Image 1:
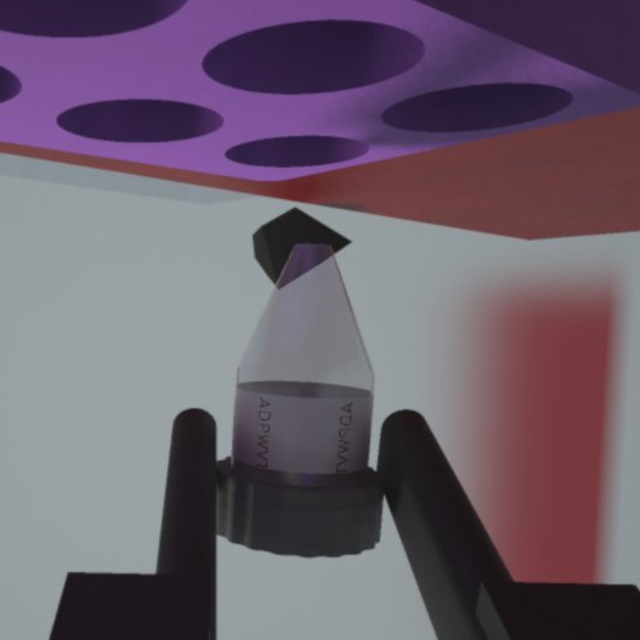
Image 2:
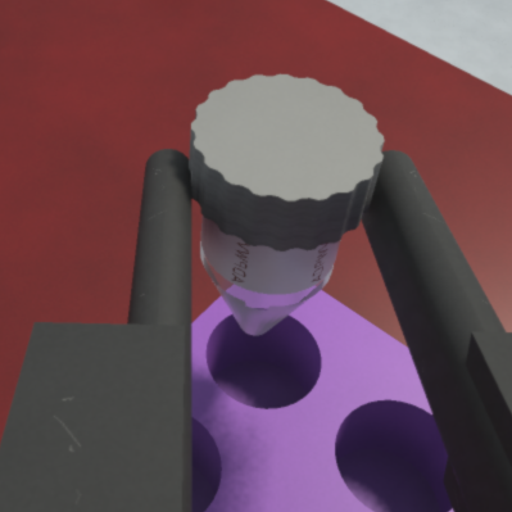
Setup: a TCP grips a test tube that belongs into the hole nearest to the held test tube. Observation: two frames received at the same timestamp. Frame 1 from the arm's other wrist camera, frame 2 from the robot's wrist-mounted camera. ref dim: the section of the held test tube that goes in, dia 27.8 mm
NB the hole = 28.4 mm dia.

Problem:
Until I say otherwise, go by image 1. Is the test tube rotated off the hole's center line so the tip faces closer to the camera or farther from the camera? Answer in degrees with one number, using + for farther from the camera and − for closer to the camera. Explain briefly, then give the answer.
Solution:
Tip at [313, 245]
50 mm back along its center line: [296, 490]
If it were straight, that would be at [308, 492]
The difference has a component of 1.7 px farther from the camera
At about 1.02 px/mm, that's 1.7 / 1.02 = 1.7 mm
Its back end leans asin(1.7 / 50) = 2° that way, so its tip points closer to the camera
Answer: -2
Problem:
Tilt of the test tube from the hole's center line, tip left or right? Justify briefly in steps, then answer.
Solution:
Tip at [313, 245]
50 mm back along its center line: [296, 490]
If it were straight, that would be at [308, 492]
The difference has a component of 11.2 px left
At about 4.92 px/mm, that's 11.2 / 4.92 = 2.3 mm
Its back end leans asin(2.3 / 50) = 3° that way, so its tip points right
Answer: Right
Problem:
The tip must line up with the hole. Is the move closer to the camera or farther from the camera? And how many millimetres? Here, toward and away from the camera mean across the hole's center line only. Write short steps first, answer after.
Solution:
Image 1: tip at [313, 245], hole at [295, 152]
Image 2: tip at [254, 322], hole at [263, 356]
Let g be the gap along the axis, d the offset away from image 1's camera, and s the offset to the right in image 1
s ≈ 3.7 mm
In image 1 it looks 17.5 mm out along the axis: 0.98 g + 0.21 d = 17.5
In image 2 it looks 7.0 mm out along the axis: 0.52 g + 0.82 d - 0.23 s = 7.0
Solving: g = 18.3 mm, d = -2.0 mm
Answer: Farther, 2.0 mm
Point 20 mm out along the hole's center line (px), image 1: [294, 254]
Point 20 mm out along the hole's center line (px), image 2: [269, 309]
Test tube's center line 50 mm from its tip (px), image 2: [280, 166]
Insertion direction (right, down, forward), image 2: [0.05, 0.71, 0.70]
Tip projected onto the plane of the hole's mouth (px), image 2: [249, 364]
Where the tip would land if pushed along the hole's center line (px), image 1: [314, 149]
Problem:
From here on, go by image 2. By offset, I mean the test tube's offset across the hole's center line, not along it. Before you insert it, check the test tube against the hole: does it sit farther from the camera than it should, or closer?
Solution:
Closer
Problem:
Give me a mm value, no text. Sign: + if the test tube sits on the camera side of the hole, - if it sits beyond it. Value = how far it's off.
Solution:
3.0
